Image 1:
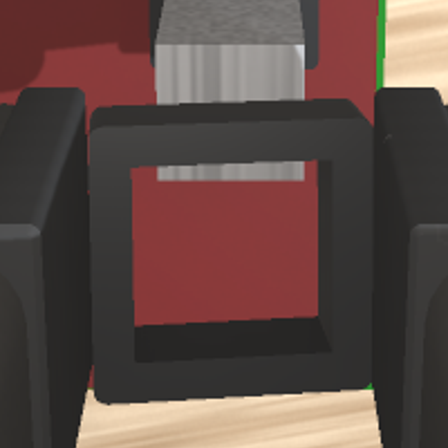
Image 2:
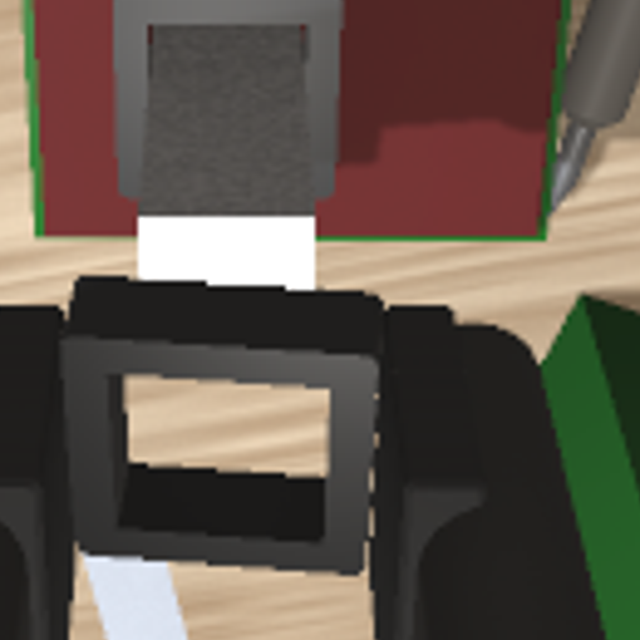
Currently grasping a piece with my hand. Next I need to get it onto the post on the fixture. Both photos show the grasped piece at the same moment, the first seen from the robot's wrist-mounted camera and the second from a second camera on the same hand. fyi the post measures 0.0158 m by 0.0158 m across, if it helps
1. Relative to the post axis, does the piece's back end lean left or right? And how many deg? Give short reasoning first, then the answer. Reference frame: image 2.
Leading end at [228, 395]
10 mm back along its center line: [215, 481]
If it were straight, that would be at [228, 464]
The difference has a component of 13.6 px left
At about 12.84 px/mm, that's 13.6 / 12.84 = 1.1 mm
Its back end leans asin(1.1 / 10) = 6° that way, so its leading end points right
=> 6 degrees left

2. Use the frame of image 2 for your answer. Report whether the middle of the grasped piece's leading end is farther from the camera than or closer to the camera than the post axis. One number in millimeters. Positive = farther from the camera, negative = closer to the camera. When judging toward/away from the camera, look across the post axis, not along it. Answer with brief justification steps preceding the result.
Image 2: leading end at [228, 395], post at [226, 294]
Image 1: leading end at [225, 231], post at [230, 113]
Let g be the gap along the axis, d the offset away from image 2's camera, and s the offset to the right in image 2
s ≈ 0.2 mm
In image 2 it looks 8.2 mm out along the axis: 0.5 g + 0.87 d = 8.2
In image 1 it looks 10.6 mm out along the axis: 0.4 g - 0.91 d + 0.03 s = 10.6
Solving: g = 20.8 mm, d = -2.5 mm
=> -2.5

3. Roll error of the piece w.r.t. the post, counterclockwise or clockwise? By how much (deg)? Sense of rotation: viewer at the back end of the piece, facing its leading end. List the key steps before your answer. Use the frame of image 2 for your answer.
Across its leading end, its midline runs from [82, 385] to [377, 405]
Matched to the post, that would run from [82, 385] to [377, 405]
So it's rolled about 0°
=> 0 degrees

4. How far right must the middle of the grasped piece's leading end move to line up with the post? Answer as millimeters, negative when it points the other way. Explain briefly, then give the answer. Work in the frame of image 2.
Leading end at [228, 395], post at [226, 294]
Gap along the axis ≈ 20.8 mm
Pushed straight on, it lands at [228, 271]
Its miss has a component of 2.1 px right
Scale that way ≈ 11.05 px/mm
Offset = 2.1 / 11.05 = 0.2 mm
=> -0.2

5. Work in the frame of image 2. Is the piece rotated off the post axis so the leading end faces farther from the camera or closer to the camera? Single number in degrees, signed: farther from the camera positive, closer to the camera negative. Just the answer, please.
-10

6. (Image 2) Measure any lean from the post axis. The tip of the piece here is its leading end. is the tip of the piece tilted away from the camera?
no
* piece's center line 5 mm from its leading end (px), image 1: [230, 250]
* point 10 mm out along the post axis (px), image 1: [229, 154]
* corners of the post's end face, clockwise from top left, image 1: [155, 44], [304, 44], [303, 180], [158, 180]
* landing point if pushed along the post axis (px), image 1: [228, 134]

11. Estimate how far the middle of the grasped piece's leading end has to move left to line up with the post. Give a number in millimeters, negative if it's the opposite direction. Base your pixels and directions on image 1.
-0.1

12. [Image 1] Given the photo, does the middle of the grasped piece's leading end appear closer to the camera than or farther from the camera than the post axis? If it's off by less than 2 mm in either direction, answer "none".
farther

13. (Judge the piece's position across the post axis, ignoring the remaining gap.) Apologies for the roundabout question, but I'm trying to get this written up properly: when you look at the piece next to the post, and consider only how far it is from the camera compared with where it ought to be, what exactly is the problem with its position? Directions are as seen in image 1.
It's too far from the camera
